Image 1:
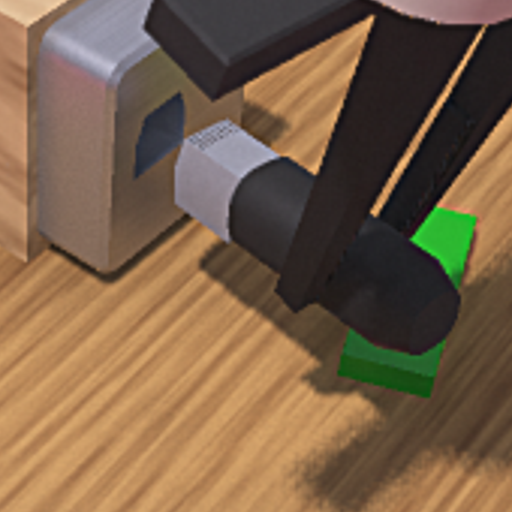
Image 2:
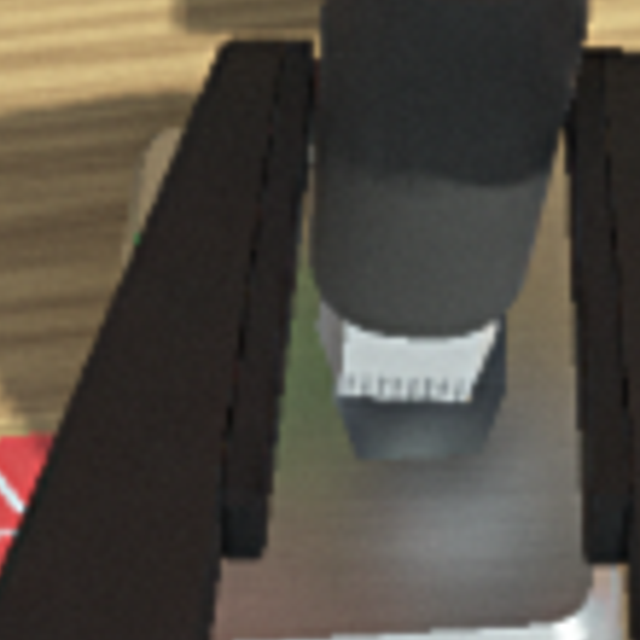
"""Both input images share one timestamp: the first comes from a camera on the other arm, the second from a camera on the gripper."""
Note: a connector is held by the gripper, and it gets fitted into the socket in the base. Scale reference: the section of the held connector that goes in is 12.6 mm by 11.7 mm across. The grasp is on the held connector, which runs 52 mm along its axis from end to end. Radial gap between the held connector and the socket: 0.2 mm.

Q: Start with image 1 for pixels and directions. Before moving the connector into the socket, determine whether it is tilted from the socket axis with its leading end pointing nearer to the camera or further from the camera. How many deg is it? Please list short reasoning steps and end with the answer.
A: If it were straight, the connector would be seen about 65° from end-on
It's seen about 53° from end-on
Its back end leans 65 - 53 = 12° nearer to the camera, so its leading end points further from the camera
So: further, 12 deg
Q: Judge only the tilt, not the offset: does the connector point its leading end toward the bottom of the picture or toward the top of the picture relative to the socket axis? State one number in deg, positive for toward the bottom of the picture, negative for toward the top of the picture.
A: -5
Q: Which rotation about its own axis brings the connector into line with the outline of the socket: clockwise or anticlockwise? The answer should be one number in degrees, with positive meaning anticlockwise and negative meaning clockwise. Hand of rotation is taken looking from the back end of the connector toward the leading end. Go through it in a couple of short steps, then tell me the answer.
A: Across its leading end, its midline runs from (173, 173) to (232, 144)
Matched to the socket, that would run from (173, 173) to (232, 143)
So it's rolled about 2° clockwise
So: 2
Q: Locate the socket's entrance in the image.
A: (160, 133)
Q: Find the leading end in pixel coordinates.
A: (203, 158)
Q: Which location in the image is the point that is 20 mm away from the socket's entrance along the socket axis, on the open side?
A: (258, 188)
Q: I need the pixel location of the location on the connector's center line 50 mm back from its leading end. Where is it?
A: (426, 317)
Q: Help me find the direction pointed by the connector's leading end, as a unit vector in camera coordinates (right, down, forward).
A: [-0.65, -0.55, 0.53]
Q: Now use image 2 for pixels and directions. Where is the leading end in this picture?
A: (406, 319)
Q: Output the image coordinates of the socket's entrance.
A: (420, 378)
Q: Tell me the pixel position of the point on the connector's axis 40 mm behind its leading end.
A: (450, 32)
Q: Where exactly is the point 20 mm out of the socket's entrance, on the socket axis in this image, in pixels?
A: (383, 242)
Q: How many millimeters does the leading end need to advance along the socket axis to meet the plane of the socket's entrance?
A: 9.0 mm
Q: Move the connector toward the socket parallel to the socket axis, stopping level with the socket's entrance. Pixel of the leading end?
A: (422, 377)
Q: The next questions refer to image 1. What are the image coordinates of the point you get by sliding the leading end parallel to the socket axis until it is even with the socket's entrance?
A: (160, 133)
